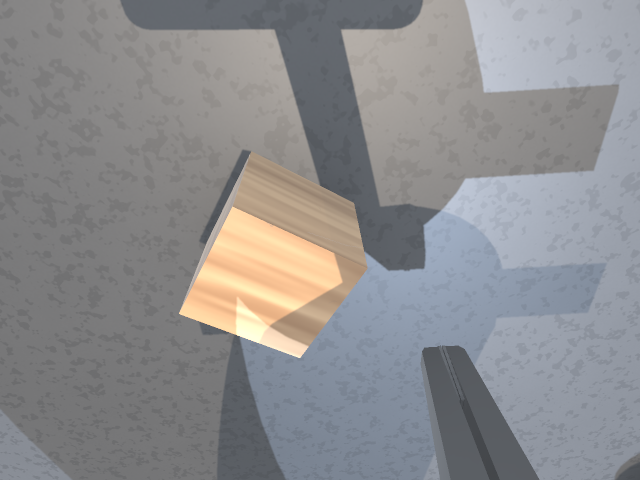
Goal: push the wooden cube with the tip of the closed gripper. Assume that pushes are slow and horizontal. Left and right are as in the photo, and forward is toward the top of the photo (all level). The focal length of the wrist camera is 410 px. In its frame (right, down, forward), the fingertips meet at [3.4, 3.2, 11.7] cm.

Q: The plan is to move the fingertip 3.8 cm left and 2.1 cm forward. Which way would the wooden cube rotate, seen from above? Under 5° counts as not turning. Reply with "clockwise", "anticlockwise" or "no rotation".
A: no rotation

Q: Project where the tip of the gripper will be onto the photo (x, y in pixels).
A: [306, 295]
